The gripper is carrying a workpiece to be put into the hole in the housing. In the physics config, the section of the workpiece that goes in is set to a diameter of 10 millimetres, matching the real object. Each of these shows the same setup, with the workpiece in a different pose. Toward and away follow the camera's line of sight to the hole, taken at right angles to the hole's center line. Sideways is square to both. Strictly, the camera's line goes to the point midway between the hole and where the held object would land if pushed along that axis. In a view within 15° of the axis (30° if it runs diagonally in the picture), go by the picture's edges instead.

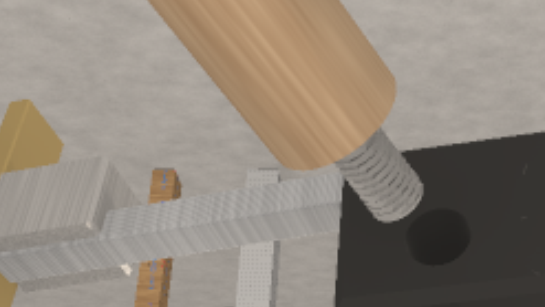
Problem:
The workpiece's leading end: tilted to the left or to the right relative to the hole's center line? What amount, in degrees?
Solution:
right, 13°
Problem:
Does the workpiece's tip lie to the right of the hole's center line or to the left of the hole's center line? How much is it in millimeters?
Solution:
left, 4 mm
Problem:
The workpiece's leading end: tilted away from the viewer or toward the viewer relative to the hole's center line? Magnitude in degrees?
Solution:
toward, 12°
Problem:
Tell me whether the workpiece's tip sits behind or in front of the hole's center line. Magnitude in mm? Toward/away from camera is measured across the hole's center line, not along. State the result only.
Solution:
behind, 4 mm
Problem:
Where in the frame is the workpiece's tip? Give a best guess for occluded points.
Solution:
(398, 199)
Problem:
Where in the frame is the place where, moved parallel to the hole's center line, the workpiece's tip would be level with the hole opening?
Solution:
(409, 228)

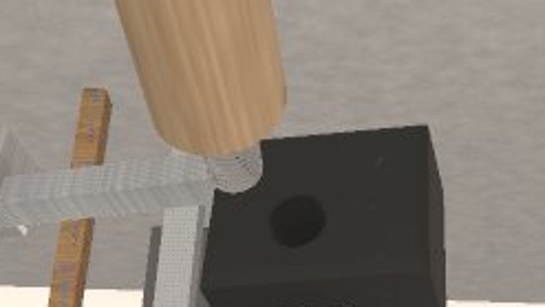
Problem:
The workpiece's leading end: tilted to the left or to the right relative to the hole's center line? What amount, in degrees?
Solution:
left, 7°
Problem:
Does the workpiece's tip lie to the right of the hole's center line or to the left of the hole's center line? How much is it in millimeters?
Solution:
left, 6 mm
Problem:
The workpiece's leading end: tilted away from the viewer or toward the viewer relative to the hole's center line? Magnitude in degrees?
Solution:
away, 4°
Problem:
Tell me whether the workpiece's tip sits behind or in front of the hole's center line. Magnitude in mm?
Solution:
behind, 3 mm
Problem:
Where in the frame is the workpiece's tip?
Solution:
(236, 170)
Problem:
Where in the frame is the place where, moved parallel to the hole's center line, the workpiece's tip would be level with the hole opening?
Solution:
(261, 223)

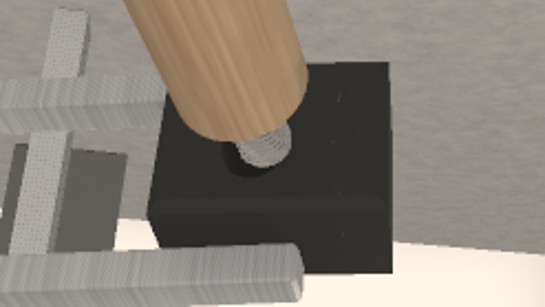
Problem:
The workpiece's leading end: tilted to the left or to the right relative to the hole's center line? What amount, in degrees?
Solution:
right, 5°
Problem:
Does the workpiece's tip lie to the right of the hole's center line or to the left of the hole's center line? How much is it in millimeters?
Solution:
right, 3 mm
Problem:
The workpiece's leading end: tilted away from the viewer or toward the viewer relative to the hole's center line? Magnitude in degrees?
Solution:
away, 2°
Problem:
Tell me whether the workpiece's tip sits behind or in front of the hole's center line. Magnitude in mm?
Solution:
in front, 1 mm
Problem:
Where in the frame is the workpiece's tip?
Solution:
(266, 144)
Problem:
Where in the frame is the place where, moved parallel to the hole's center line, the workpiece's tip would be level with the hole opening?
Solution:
(267, 150)

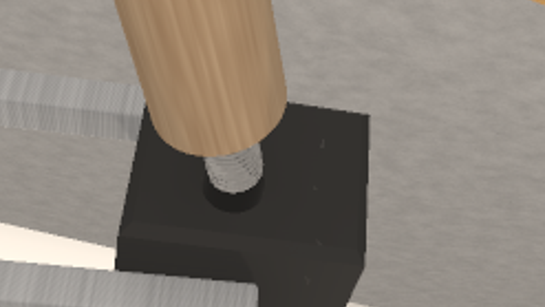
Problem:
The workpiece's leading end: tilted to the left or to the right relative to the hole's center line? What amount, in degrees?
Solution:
right, 15°
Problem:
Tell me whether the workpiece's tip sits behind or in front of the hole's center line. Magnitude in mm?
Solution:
behind, 1 mm
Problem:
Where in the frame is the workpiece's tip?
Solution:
(236, 170)
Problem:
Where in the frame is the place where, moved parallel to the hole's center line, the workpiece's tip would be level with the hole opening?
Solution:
(234, 178)

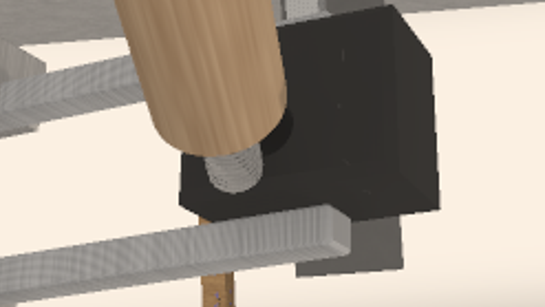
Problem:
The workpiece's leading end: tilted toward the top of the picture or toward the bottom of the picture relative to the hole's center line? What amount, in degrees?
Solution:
down, 23°
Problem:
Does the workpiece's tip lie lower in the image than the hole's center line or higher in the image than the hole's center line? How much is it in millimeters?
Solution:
lower, 9 mm
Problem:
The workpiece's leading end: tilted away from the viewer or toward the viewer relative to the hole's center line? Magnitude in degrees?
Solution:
away, 4°
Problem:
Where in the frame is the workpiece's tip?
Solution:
(236, 170)
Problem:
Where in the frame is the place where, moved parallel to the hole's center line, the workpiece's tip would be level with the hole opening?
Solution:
(243, 175)

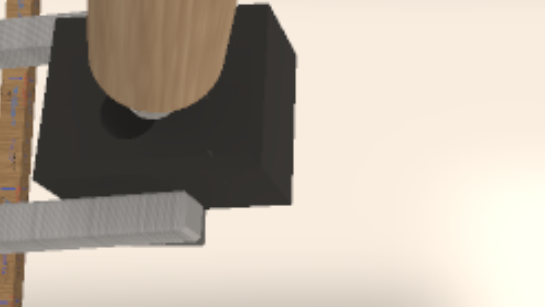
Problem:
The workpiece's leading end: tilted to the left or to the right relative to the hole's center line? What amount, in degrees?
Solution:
left, 21°
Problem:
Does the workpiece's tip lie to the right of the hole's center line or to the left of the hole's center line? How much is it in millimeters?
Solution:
right, 5 mm
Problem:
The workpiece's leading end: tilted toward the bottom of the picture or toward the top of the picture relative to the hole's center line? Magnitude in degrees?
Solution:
0°
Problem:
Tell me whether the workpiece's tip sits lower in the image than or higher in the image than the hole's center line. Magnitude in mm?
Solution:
higher, 2 mm
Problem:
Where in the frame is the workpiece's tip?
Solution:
(152, 95)
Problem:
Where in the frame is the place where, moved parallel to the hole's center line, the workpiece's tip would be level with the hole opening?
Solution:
(156, 99)

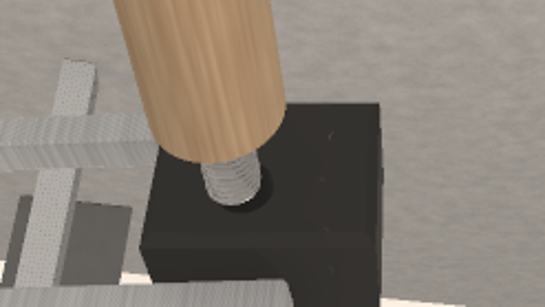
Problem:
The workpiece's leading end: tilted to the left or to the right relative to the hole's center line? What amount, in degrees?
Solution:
left, 1°
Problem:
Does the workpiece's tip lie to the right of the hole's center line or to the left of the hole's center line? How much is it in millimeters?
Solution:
left, 2 mm
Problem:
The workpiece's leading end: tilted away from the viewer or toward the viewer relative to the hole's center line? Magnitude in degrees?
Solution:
toward, 2°
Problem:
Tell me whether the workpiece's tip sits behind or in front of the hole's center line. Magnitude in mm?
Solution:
in front, 6 mm
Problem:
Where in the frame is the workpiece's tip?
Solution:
(234, 183)
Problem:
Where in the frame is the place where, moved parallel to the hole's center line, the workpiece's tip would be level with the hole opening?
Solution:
(241, 214)
